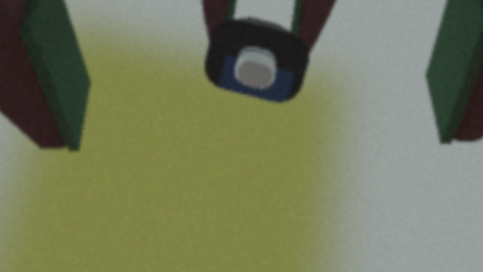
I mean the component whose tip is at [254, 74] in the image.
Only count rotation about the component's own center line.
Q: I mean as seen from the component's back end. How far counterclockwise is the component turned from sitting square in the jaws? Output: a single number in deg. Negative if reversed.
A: 6
